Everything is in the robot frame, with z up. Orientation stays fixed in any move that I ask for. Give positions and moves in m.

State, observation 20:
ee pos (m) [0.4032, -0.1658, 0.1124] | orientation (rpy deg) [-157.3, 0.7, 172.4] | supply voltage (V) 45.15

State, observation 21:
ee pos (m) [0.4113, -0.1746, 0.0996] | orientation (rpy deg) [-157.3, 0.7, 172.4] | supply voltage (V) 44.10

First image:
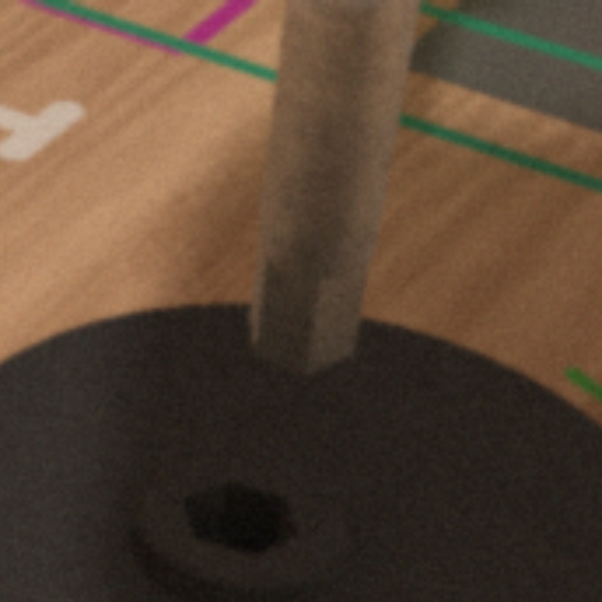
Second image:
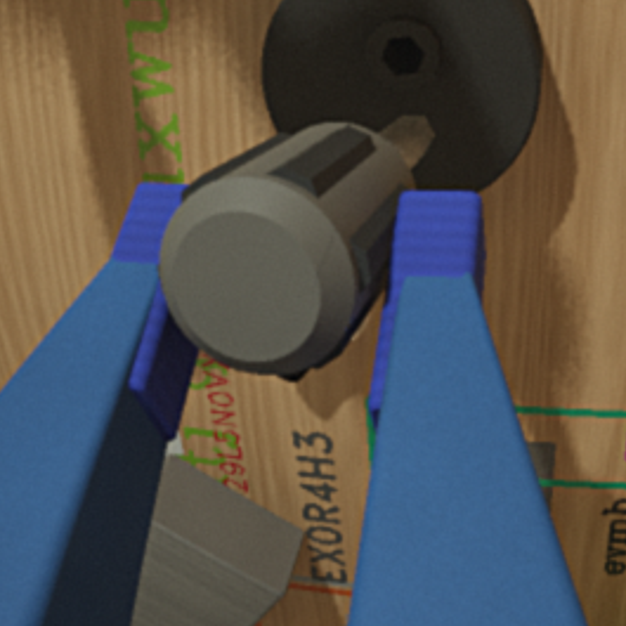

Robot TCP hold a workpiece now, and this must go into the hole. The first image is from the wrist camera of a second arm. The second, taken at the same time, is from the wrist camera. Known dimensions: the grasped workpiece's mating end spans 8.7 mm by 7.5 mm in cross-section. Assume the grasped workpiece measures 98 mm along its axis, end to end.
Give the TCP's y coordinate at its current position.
-0.1746 m

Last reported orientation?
[-157.3, 0.7, 172.4]

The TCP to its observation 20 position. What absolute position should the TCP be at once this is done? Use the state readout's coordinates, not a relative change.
[0.4032, -0.1658, 0.1124]

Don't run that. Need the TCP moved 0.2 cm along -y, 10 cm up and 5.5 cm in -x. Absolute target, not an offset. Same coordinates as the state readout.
[0.3563, -0.1766, 0.1996]
